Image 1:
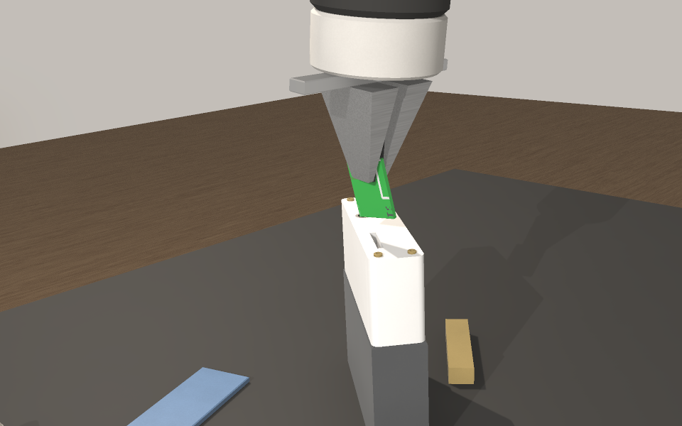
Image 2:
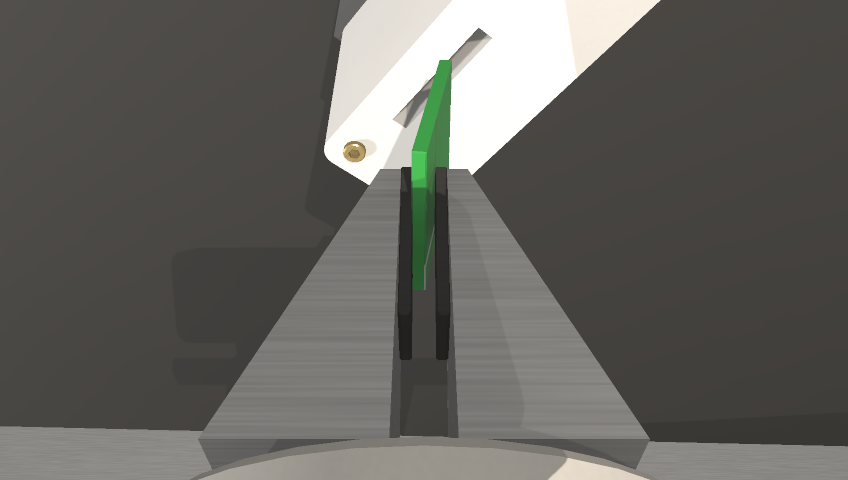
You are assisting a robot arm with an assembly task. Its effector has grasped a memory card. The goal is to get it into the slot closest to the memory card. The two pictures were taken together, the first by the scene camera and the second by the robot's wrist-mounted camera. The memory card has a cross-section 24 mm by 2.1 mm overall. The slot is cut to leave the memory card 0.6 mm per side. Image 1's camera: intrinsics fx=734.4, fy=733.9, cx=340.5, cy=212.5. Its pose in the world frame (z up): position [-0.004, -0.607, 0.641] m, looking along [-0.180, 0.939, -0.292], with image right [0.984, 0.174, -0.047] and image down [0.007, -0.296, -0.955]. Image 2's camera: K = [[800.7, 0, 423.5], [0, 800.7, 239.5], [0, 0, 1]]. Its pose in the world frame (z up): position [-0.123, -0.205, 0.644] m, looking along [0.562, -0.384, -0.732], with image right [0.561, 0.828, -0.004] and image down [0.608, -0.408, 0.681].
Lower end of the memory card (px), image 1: (377,217)
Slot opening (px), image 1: (376,240)
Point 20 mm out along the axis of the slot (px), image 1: (375,203)
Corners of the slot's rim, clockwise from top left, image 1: (369,232), (375,232), (383,247), (377,248)
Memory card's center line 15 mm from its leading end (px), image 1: (371,190)
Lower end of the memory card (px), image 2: (444,123)
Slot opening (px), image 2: (440,80)
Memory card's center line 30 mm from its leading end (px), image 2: (420,217)
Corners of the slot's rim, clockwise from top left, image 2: (478,27), (492,38), (405,128), (392,119)
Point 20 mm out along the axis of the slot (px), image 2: (441,143)
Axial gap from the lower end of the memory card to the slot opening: 13 mm
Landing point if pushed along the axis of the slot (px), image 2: (443,85)
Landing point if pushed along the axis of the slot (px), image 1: (378,240)
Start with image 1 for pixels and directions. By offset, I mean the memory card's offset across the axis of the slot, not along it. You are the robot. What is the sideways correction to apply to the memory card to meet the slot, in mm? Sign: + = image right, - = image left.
-1 mm
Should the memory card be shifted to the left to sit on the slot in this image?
Yes
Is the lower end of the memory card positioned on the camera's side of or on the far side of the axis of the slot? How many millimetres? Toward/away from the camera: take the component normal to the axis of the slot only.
0 mm
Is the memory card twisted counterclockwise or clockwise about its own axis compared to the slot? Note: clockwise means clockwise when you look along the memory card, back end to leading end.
Counterclockwise
